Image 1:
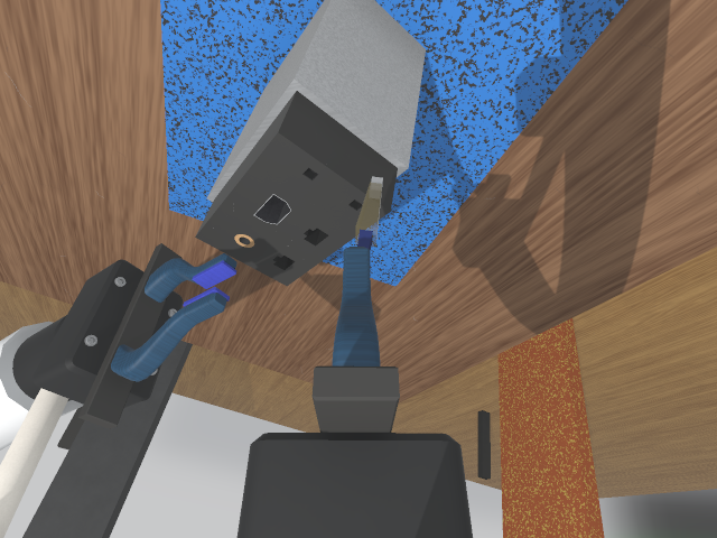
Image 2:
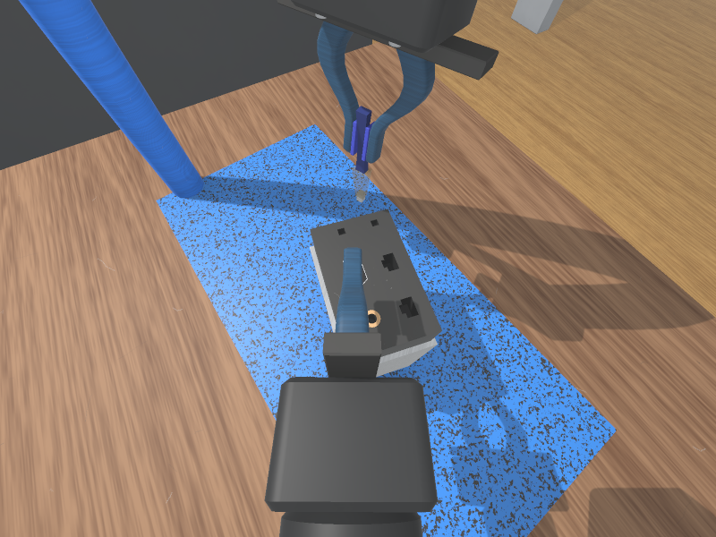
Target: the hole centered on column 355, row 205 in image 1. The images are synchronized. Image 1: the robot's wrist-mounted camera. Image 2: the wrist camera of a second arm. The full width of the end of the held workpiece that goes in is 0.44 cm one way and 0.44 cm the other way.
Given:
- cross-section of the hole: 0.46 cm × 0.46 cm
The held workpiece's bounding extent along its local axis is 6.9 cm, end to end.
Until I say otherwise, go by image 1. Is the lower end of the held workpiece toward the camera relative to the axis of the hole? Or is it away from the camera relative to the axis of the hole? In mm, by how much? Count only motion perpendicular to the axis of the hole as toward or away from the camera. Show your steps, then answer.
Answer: Image 1: tip at (377, 181), hole at (355, 205)
Image 2: tip at (360, 199), hole at (374, 222)
Let g be the gap along the axis, d the offset away from image 1's camera, and s the offset to the right in image 1
s ≈ 6.6 mm
In image 1 it looks -11.3 mm out along the axis: 0.72 g + 0.69 d - 0.02 s = -11.3
In image 2 it looks 15.3 mm out along the axis: 0.57 g - 0.48 d + 0.67 s = 15.3
Solving: g = 2.9 mm, d = -19.2 mm
Answer: Toward, 19.2 mm
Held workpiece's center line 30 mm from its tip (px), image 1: (365, 237)
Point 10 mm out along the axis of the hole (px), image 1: (351, 222)
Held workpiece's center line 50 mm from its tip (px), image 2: (362, 142)
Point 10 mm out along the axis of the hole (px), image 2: (375, 214)
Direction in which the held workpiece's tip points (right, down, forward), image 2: [0.00, 0.44, 0.90]
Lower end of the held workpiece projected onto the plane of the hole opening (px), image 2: (360, 202)
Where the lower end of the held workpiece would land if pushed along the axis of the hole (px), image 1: (378, 176)
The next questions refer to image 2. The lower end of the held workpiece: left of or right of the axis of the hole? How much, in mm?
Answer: Left, 10.9 mm
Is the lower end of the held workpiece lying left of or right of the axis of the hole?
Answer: Left
